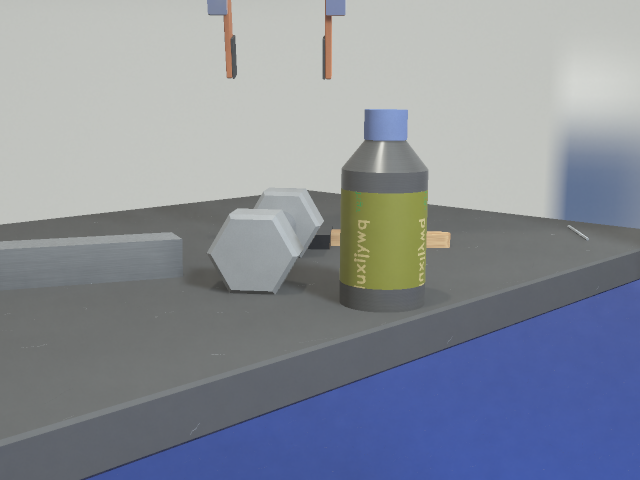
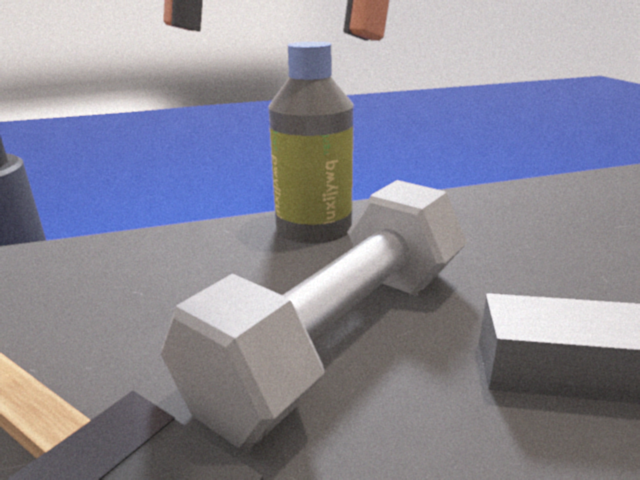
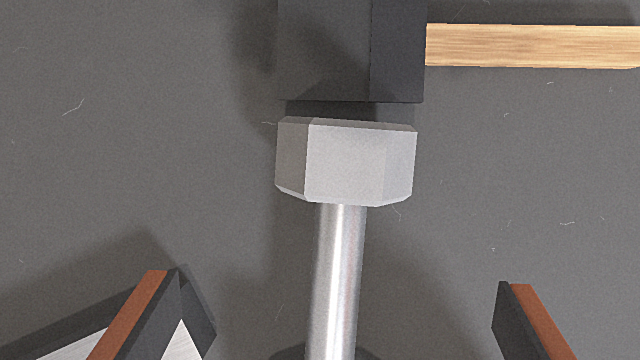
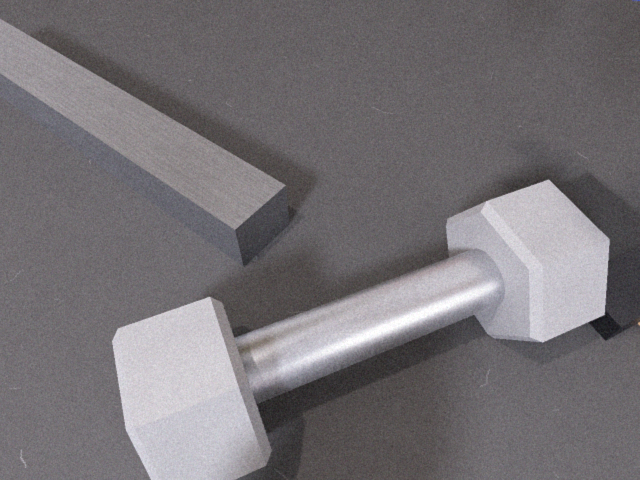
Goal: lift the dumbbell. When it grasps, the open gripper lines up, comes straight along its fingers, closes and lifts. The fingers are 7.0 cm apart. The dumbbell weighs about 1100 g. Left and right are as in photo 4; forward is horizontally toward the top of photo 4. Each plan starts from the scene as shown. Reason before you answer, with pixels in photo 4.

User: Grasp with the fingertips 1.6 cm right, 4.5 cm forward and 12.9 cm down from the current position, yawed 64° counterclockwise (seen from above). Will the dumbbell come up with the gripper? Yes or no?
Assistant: Open fingertips: (405, 208) and (554, 209)
Their height above the table: 1.9 cm
Way in: clear.
The fingers overlap it by 3.7 cm from their tips.
They meet a corner or a slope.
That's too steep for friction to hold.
Answer: No

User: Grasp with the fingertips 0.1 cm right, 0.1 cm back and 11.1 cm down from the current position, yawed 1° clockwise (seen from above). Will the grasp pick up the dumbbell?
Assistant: Open fingertips: (429, 205) and (542, 345)
Their height above the table: 3.7 cm
Way in: clear.
The fingers overlap it by 0.5 cm from their tips.
They meet a corner or a slope.
That's too steep for friction to hold.
Answer: No

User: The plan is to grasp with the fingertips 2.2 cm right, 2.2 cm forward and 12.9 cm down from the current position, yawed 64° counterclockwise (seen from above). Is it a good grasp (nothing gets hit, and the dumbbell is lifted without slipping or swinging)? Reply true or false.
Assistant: Open fingertips: (426, 245) and (585, 246)
Their height above the table: 2.0 cm
Way in: clear.
The fingers overlap it by 3.9 cm from their tips.
Width at the pads: 4.4 cm
Once gripped, the pads press on it about 20° from head-on.
Weight: about 1100 g
Center of mass: (372, 320)
That's more twist than the pads can resist.
Answer: false
